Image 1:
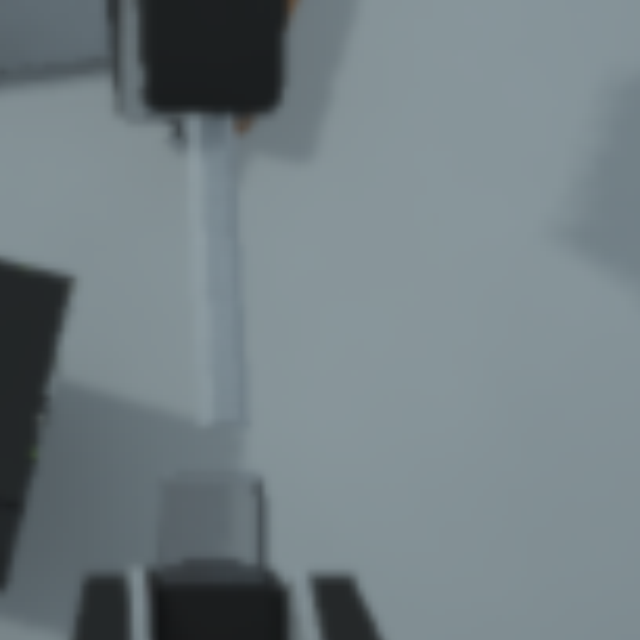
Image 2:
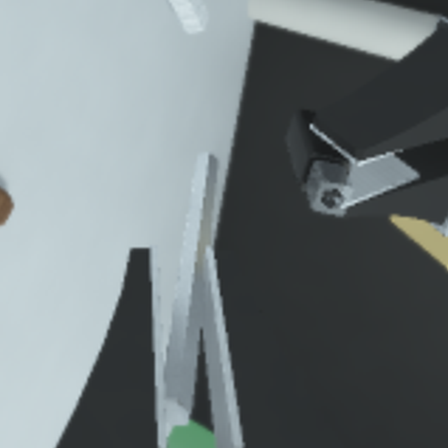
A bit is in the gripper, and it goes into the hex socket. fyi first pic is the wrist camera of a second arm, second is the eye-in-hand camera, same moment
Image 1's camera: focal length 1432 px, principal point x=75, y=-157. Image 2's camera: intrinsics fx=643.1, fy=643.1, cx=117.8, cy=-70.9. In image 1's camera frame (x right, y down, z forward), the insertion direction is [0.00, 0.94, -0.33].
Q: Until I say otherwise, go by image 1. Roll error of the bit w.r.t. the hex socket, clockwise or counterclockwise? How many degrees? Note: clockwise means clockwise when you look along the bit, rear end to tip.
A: Unclear from this view: probably between 23.0° clockwise and 6.0° counterclockwise. I'd look again from closer, or from another side.
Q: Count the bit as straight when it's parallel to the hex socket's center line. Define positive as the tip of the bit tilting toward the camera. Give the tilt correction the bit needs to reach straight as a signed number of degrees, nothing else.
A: -7.7
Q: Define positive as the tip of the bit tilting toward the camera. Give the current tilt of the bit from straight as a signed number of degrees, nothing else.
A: 7.7
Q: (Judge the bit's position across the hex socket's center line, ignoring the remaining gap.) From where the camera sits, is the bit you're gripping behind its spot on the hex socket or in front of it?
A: Behind
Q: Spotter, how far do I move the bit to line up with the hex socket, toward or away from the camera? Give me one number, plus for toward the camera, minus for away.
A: +30.9 mm
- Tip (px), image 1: x=224, y=429
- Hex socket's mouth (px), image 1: x=209, y=474
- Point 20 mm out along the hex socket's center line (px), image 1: x=202, y=227
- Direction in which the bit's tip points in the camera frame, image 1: [0.00, 0.89, -0.45]
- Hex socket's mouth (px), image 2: x=332, y=198
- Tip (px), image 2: x=207, y=160
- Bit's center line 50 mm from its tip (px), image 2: x=181, y=358
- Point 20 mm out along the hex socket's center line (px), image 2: x=355, y=267
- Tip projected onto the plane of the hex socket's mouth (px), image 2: x=207, y=155
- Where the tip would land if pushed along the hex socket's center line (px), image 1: x=224, y=448
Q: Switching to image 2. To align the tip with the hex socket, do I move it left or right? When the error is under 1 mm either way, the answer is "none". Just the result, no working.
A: Right
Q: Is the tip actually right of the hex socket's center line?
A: No
